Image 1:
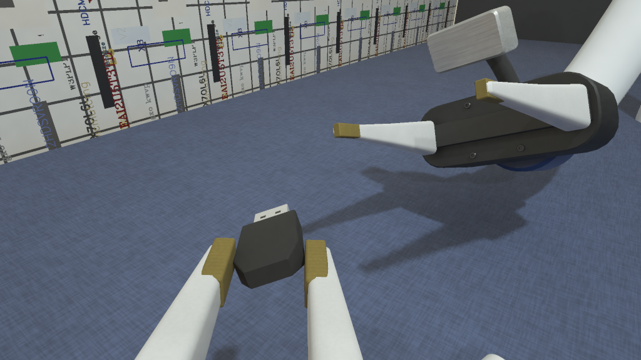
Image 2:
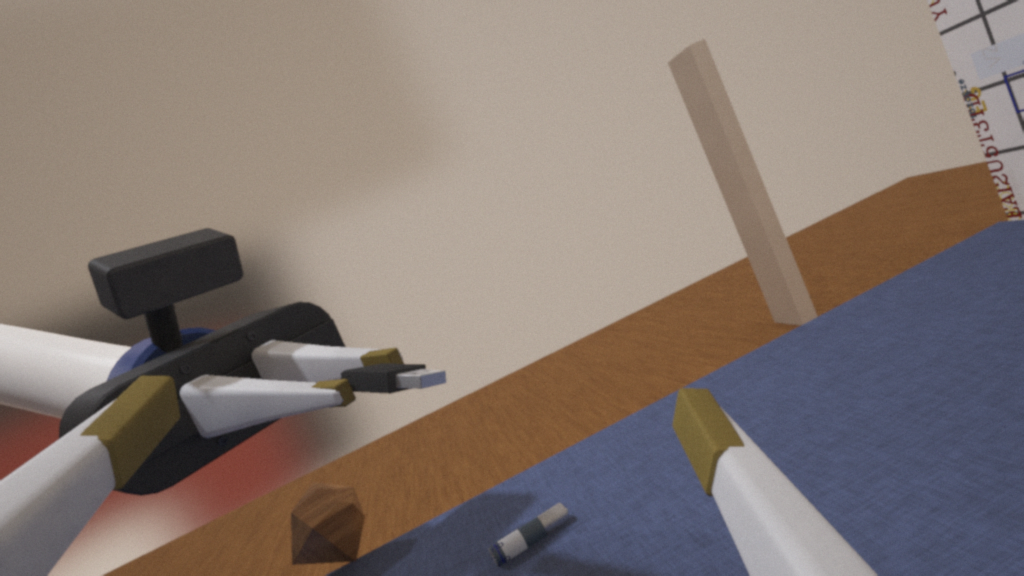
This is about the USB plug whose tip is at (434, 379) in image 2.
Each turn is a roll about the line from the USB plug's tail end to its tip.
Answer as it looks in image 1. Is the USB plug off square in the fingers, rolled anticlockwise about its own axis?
Yes
